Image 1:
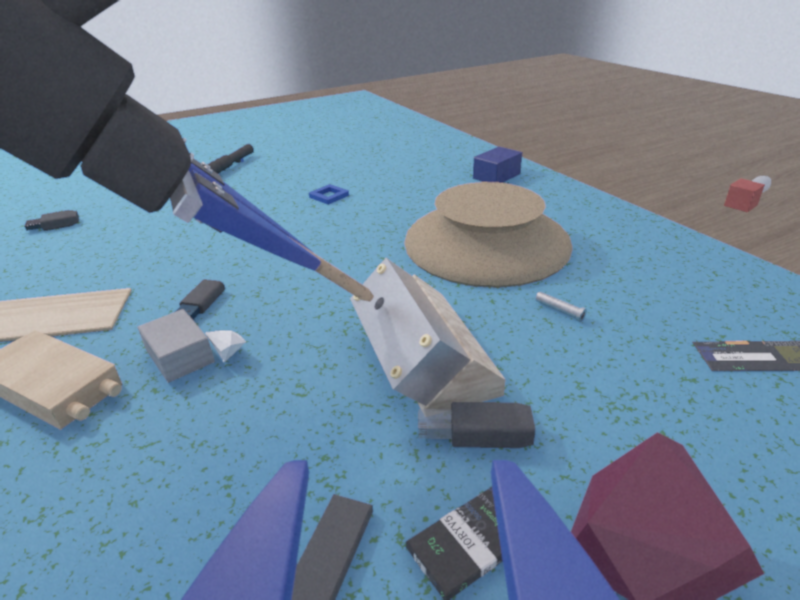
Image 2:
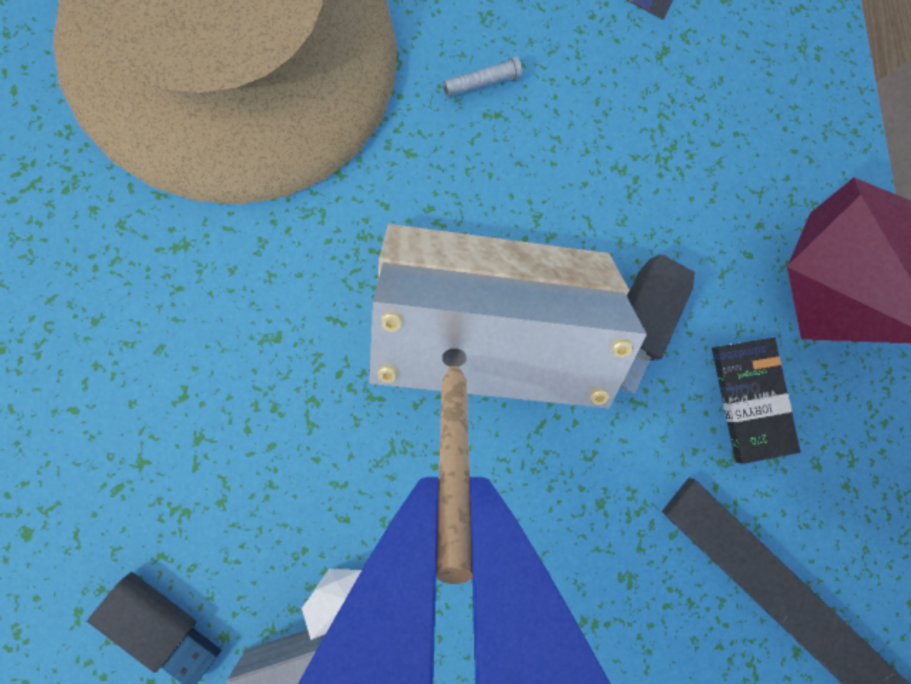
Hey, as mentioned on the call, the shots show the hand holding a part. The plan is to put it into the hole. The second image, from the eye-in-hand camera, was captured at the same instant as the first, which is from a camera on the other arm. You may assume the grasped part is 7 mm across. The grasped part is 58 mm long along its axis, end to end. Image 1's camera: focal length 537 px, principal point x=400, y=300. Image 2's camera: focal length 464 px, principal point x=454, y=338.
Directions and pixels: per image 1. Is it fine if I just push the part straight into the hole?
Yes. It's lined up and straight, so slide it straight in.
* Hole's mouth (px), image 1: x=379, y=303
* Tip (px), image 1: x=370, y=298
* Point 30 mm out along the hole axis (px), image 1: x=335, y=275
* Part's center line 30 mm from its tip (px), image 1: x=326, y=269
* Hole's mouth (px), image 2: x=454, y=358
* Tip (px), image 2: x=454, y=371
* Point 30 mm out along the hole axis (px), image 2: x=454, y=436
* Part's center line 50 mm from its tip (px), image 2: x=454, y=536
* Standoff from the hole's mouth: 6 mm
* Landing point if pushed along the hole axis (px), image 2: x=454, y=358
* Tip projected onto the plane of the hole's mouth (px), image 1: x=379, y=303
